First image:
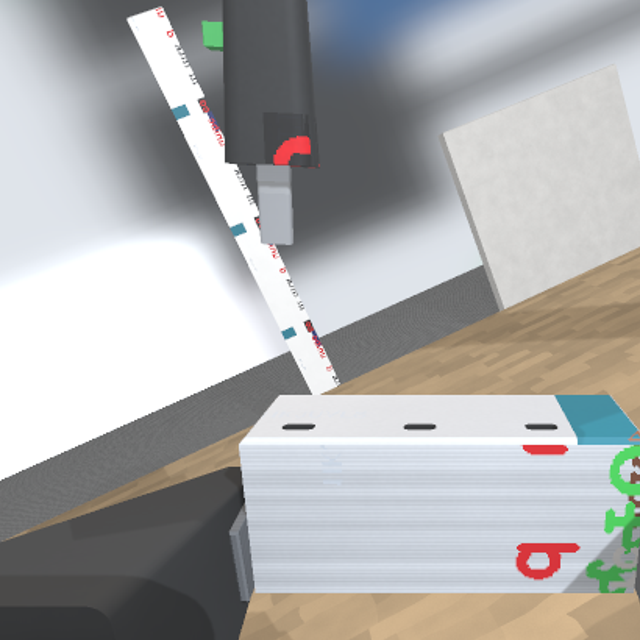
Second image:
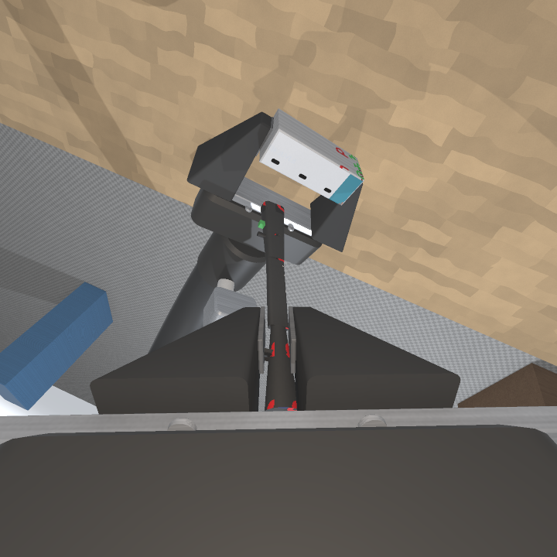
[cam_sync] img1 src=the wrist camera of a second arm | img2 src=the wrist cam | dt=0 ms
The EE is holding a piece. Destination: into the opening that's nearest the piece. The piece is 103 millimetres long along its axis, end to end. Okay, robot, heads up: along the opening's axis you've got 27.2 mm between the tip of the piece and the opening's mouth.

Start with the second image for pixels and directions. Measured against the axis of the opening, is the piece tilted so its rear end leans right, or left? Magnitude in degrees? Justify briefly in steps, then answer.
Tip at (271, 196)
50 mm back along its center line: (275, 273)
If it were straight, that would be at (271, 271)
The difference has a component of 4.0 px right
At about 2.48 px/mm, that's 4.0 / 2.48 = 1.6 mm
Its rear end leans asin(1.6 / 50) = 2° that way, so its tip points left
So: right, 2°

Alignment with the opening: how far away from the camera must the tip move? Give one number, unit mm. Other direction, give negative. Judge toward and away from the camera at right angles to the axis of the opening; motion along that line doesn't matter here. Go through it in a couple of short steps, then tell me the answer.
The second image: tip at (271, 196), opening at (275, 161)
The first image: tip at (277, 243), opening at (298, 426)
Let g be the gap along the axis, d the offset away from the second image's camera, and s the offset to the right in the second image
s ≈ -2.0 mm
In the second image it looks 16.7 mm out along the axis: 0.5 g + 0.87 d + 0.01 s = 16.7
In the first image it looks 24.0 mm out along the axis: 0.94 g - 0.34 d + 0.1 s = 24.0
Solving: g = 27.1 mm, d = 3.7 mm
So: -3.7

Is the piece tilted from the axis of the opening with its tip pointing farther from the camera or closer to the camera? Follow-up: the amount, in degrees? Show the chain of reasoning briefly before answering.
If it were straight, the piece would be seen about 36° from end-on
It's seen about 37° from end-on
Its rear end leans 37 - 36 = 1° farther from the camera, so its tip points closer to the camera
So: closer, 1°
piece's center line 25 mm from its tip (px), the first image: (267, 25)
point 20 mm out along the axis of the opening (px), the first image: (288, 293)
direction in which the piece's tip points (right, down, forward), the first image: [-0.04, 0.95, 0.31]
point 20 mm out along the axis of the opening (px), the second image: (275, 182)
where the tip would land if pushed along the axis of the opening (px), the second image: (271, 167)
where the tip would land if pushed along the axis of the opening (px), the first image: (293, 437)
